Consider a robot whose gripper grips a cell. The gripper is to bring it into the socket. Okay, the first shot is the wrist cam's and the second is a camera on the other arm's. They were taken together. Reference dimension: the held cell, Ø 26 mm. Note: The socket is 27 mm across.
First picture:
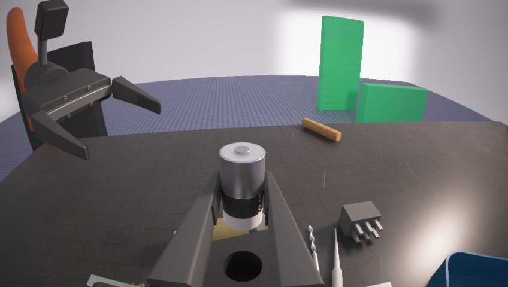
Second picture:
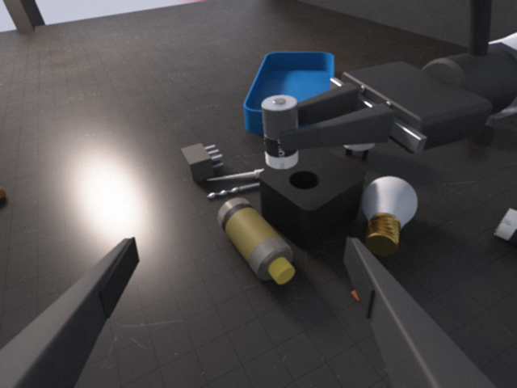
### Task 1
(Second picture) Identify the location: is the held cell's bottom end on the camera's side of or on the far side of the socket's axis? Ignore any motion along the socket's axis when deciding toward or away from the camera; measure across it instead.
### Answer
Camera's side
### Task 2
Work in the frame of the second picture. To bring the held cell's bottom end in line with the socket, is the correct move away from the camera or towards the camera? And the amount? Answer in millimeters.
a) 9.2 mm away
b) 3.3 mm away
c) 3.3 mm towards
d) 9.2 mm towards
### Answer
a
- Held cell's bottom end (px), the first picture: (242, 217)
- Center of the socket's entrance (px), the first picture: (242, 265)
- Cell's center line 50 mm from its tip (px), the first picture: (242, 151)
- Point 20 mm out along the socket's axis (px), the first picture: (241, 248)
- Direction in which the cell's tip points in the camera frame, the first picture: [-0.02, 0.91, 0.42]
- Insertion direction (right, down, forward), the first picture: [0.00, 0.90, 0.44]
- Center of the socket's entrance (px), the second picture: (304, 179)
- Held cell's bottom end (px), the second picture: (281, 160)
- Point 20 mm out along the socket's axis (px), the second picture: (305, 161)
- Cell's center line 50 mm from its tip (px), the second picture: (279, 102)
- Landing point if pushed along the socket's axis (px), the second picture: (281, 185)
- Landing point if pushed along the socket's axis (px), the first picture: (243, 242)
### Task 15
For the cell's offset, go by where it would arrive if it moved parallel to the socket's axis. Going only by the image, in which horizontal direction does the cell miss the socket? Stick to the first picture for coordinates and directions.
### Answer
Rightward
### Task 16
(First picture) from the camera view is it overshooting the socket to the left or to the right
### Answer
to the right
